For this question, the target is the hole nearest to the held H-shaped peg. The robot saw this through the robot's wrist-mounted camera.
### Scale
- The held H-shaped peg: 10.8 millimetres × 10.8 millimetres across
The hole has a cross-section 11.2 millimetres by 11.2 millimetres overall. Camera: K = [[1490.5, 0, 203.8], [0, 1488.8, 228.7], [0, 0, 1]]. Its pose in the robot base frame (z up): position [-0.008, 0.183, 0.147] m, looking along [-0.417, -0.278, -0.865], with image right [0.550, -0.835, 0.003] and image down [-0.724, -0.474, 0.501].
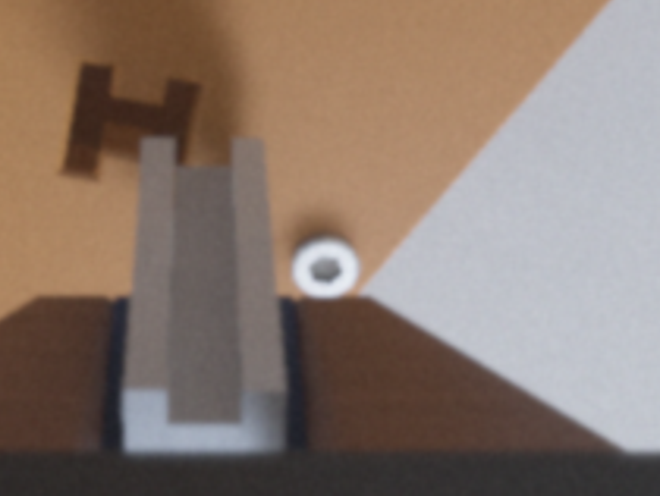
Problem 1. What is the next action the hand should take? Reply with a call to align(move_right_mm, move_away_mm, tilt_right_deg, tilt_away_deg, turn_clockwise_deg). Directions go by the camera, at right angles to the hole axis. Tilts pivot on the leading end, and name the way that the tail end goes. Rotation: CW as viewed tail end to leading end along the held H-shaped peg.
align(-6.8, -4.1, 0, 0, 12)
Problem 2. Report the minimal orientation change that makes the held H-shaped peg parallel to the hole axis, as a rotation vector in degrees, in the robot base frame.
[0, 0, 0]
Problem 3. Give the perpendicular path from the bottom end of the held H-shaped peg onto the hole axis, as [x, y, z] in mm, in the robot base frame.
[0.0, 7.9, 0.0]
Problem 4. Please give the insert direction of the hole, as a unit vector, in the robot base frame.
[0.00, 0.00, -1.00]
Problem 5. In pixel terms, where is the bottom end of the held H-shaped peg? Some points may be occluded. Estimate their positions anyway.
[203, 190]
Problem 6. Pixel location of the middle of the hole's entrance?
[131, 129]
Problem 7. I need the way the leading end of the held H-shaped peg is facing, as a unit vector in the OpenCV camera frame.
[0.00, -0.50, 0.87]
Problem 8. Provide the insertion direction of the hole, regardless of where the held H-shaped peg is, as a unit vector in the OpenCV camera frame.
[0.00, -0.50, 0.87]
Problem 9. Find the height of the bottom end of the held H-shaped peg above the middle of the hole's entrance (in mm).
3.7 mm
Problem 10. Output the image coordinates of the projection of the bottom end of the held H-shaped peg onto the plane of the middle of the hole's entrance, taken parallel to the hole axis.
[203, 171]
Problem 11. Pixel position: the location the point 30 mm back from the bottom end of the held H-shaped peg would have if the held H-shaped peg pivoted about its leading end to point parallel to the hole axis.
[204, 387]
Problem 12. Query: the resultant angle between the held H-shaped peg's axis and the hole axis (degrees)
0.0 deg
